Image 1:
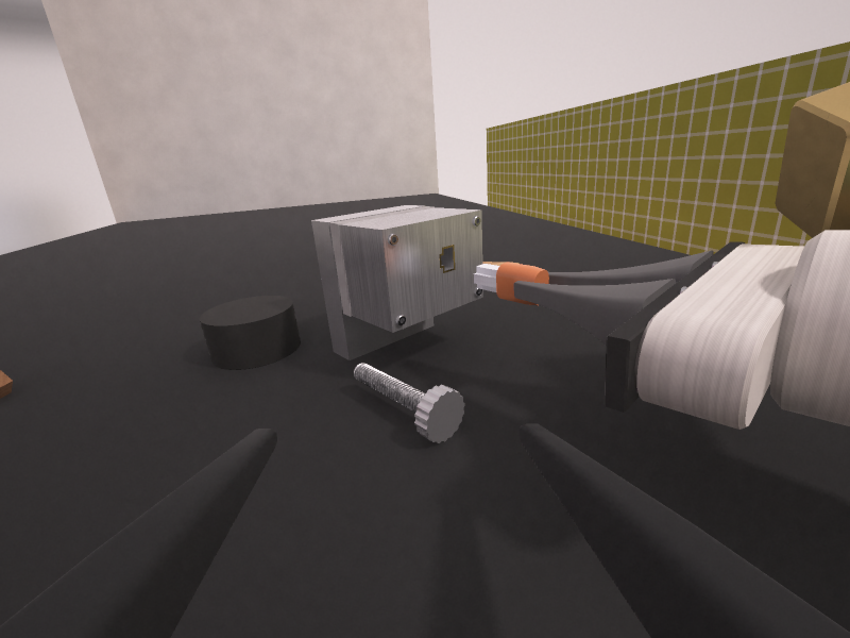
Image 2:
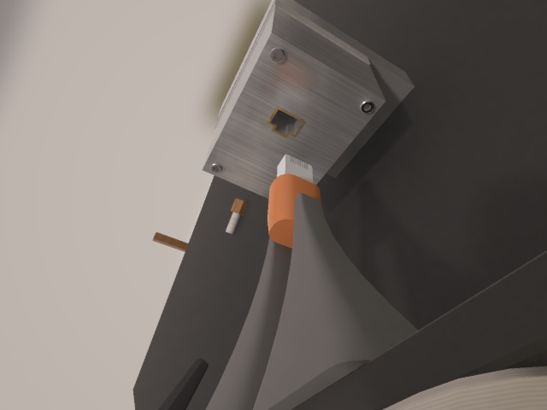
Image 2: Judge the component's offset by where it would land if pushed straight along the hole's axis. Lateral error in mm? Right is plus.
3 mm
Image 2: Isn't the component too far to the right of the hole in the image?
Yes
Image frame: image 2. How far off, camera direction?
5 mm too far from the camera.
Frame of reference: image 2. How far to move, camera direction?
5 mm toward the camera.
